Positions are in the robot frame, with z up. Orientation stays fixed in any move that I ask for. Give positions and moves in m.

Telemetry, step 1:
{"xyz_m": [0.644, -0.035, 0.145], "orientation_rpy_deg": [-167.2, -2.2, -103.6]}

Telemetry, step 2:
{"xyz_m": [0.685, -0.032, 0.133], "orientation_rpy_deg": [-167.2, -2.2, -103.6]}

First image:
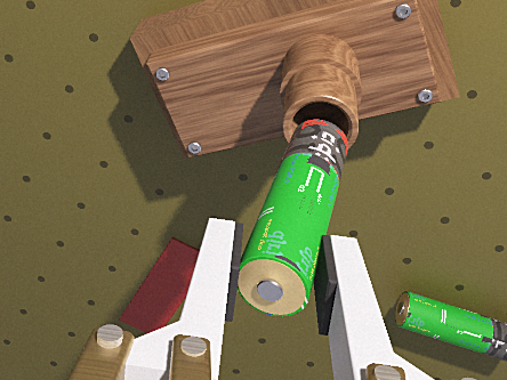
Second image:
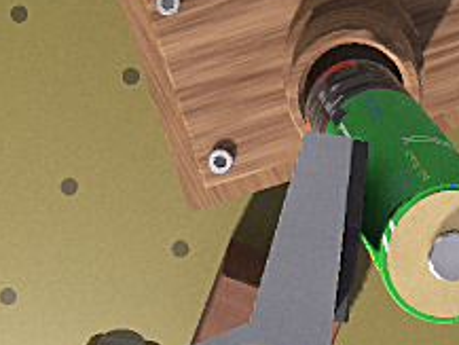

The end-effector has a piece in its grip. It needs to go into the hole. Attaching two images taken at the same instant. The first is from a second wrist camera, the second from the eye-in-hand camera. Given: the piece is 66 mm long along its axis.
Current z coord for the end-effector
0.133

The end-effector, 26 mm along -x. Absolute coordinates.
[0.659, -0.032, 0.133]

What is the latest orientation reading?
[-167.2, -2.2, -103.6]
